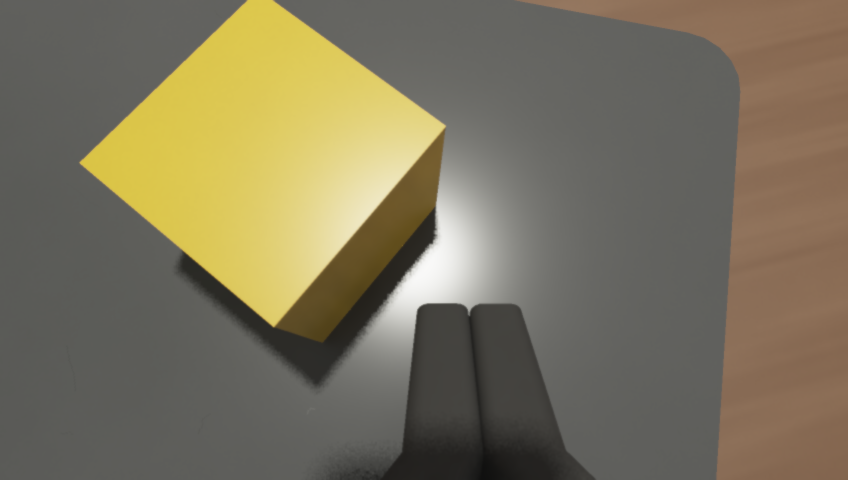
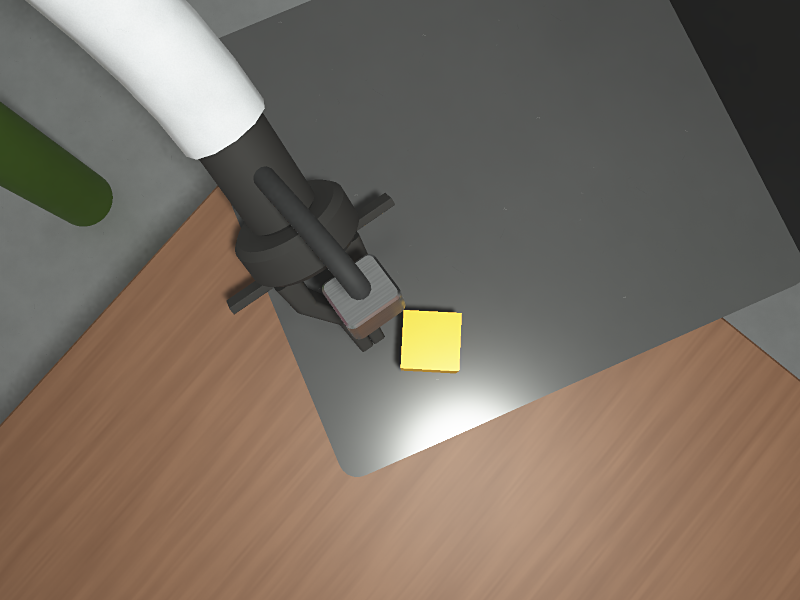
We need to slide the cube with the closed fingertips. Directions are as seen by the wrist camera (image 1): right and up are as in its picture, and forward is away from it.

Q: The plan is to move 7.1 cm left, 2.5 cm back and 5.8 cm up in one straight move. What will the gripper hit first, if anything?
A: The cube

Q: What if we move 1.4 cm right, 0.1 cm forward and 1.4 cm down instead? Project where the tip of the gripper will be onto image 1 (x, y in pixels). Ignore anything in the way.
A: (535, 416)
